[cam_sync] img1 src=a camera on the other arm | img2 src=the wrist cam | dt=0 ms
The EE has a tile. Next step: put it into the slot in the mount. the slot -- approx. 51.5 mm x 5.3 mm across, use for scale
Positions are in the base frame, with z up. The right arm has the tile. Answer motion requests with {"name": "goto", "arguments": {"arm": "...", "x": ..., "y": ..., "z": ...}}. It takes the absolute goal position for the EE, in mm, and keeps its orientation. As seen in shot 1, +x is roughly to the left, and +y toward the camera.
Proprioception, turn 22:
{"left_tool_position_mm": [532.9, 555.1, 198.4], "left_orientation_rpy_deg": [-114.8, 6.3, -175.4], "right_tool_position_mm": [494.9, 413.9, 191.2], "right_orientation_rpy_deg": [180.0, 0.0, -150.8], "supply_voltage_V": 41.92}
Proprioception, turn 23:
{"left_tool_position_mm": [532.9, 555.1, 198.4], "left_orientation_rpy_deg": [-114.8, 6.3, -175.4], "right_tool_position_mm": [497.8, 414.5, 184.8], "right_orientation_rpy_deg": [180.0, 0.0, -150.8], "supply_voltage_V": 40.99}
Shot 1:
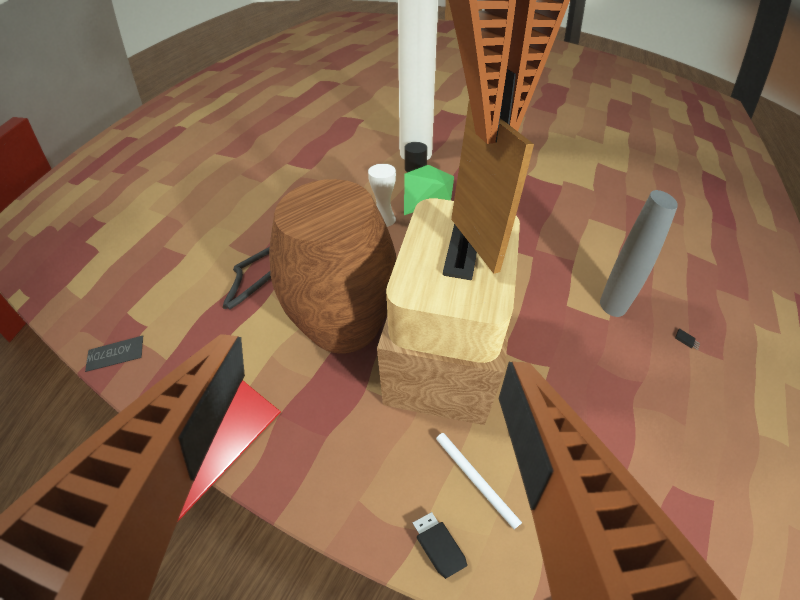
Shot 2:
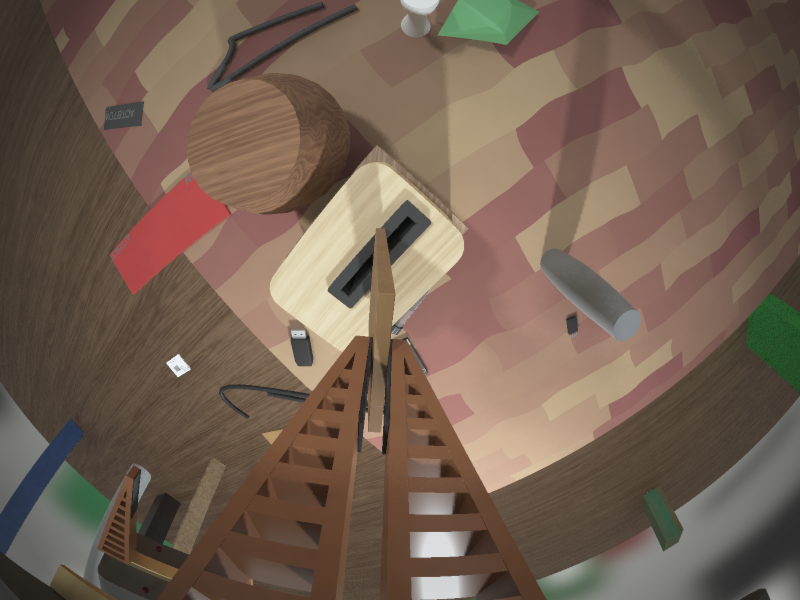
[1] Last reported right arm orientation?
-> [180.0, 0.0, -150.8]
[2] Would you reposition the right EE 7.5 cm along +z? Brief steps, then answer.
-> Now at [497.8, 414.5, 184.8]
Move by [0.0, 0.0, 75.0]
x: 497.8 + 0.0 = 497.8
y: 414.5 + 0.0 = 414.5
z: 184.8 + 75.0 = 259.8
Answer: {"name": "goto", "arguments": {"arm": "right", "x": 497.8, "y": 414.5, "z": 259.8}}
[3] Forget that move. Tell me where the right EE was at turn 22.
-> [494.9, 413.9, 191.2]
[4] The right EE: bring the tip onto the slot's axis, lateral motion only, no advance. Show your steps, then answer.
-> Now at [497.8, 414.5, 184.8]
Move by [5.2, -8.0, 0.0]
x: 497.8 + 5.2 = 503.0
y: 414.5 - 8.0 = 406.5
z: 184.8 + 0.0 = 184.8
Answer: {"name": "goto", "arguments": {"arm": "right", "x": 503.0, "y": 406.5, "z": 184.8}}
